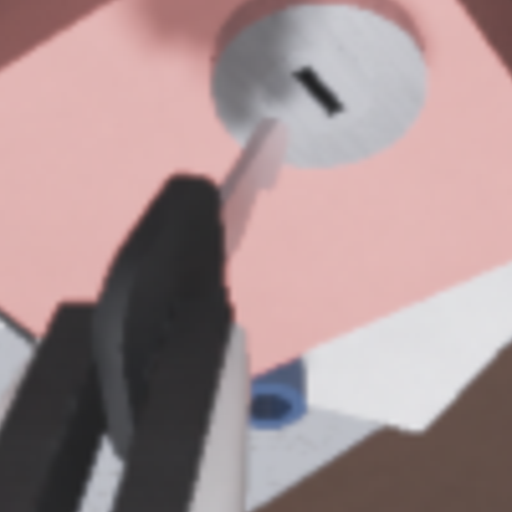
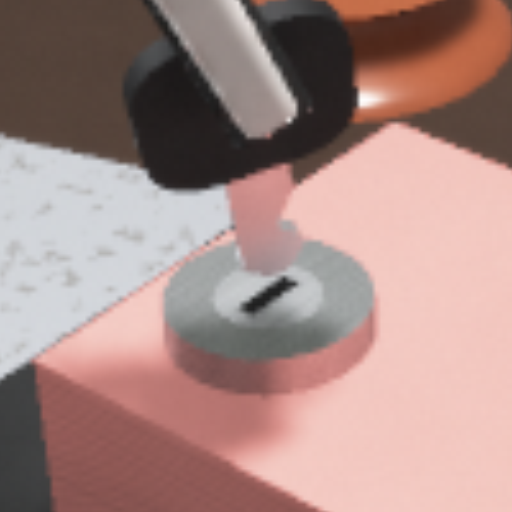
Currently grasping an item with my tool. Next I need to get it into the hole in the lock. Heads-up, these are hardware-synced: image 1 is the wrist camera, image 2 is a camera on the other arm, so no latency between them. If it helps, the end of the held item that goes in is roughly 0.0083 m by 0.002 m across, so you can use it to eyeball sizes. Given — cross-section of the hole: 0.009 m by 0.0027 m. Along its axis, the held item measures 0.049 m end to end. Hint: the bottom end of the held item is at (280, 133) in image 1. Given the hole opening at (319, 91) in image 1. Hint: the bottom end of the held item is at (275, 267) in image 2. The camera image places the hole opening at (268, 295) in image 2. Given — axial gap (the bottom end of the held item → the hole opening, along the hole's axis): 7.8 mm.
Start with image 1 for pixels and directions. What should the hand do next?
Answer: Tilt the item's back end 20° right and 10° away from the camera, pivoting on its tip. Twist it 31° counterclockwise, as seen from its back end. Move the item 5.0 mm right. Then guide it straight in.
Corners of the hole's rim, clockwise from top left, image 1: (290, 73), (309, 64), (347, 108), (329, 117)
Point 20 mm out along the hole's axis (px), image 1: (326, 204)
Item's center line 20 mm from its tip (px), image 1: (222, 229)
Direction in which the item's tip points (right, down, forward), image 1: [0.25, -0.63, 0.74]
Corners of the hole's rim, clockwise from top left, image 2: (237, 308), (283, 276), (299, 283), (253, 315)
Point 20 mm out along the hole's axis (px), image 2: (260, 165)
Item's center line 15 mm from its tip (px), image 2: (262, 200)
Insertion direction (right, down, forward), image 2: [-0.01, 0.81, 0.59]
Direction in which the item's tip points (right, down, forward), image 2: [0.02, 0.53, 0.85]
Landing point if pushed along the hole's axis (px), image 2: (278, 317)
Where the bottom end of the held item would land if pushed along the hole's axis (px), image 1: (279, 92)
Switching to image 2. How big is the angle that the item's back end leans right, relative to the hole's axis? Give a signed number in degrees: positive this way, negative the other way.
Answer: -4
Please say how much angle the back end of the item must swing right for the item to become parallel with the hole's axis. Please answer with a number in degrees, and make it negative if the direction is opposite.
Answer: 4
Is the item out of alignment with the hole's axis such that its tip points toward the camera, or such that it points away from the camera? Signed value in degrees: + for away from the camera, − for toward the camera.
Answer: 22
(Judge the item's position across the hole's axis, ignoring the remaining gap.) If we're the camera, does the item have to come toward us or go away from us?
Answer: away from us
